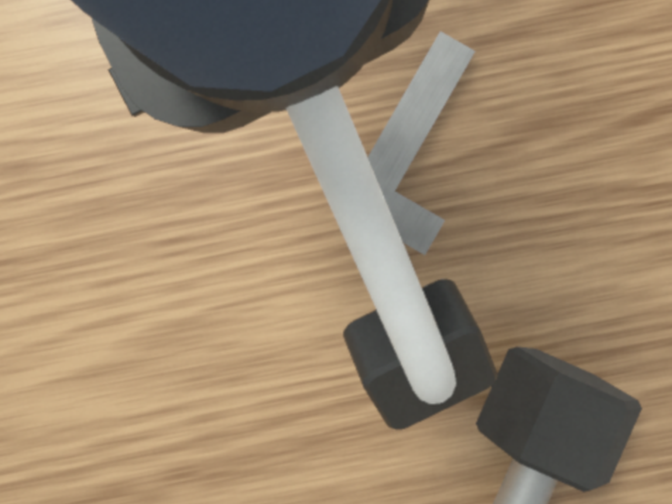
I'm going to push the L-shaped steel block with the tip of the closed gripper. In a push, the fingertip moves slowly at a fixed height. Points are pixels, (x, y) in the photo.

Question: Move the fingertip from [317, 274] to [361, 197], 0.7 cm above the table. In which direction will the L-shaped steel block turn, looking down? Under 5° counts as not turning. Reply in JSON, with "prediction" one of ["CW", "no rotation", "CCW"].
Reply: {"prediction": "no rotation"}
